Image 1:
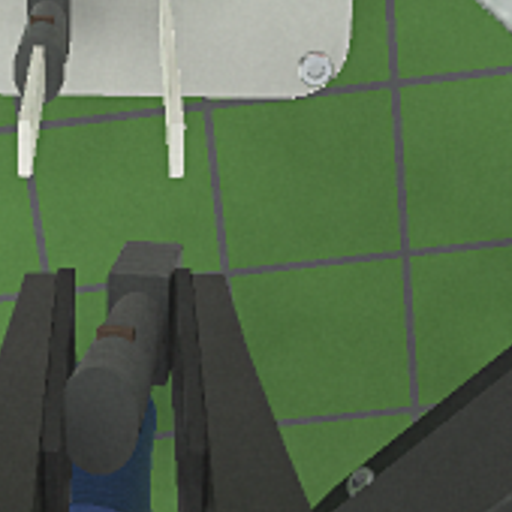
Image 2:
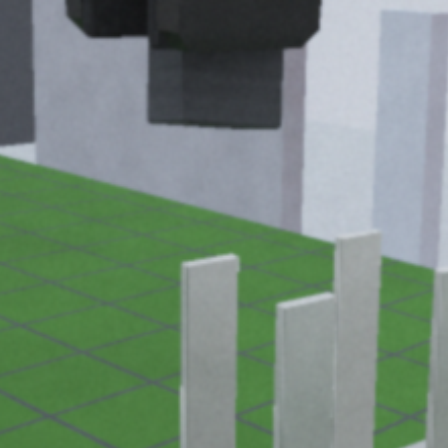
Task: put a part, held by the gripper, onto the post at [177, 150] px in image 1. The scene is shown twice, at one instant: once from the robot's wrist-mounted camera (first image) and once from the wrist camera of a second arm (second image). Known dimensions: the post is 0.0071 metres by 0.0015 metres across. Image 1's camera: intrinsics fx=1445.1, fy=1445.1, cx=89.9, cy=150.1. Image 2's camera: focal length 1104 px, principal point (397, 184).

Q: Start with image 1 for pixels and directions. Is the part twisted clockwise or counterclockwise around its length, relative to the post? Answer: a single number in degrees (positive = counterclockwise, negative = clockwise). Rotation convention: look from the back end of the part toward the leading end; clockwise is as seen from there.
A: 0.8

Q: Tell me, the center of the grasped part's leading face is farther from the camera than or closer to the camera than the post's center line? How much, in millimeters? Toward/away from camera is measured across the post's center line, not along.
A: 9.4 mm farther

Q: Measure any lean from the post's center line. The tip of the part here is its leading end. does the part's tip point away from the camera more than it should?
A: yes

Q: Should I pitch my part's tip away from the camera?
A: No.

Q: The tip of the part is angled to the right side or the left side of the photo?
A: It is angled to the right side.

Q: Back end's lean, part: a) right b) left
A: b

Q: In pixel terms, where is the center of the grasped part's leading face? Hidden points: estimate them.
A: (153, 292)

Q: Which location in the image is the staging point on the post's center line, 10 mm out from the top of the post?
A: (180, 182)

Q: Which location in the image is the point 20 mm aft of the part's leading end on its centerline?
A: (124, 359)

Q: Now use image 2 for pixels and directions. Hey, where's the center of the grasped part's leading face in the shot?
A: (215, 126)

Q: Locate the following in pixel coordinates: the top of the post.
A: (306, 300)

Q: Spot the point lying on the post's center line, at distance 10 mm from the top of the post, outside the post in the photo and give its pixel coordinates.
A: (309, 207)

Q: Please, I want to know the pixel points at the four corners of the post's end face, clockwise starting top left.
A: (275, 304), (328, 292), (337, 296), (284, 308)

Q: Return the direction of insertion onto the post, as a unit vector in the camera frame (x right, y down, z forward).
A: [-0.04, 0.98, 0.20]

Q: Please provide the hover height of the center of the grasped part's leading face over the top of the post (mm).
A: 18.8

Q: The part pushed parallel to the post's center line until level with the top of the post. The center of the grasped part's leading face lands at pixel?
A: (213, 309)

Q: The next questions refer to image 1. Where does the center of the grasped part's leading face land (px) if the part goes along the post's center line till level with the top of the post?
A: (150, 224)

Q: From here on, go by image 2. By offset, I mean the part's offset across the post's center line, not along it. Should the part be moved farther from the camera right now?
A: Yes
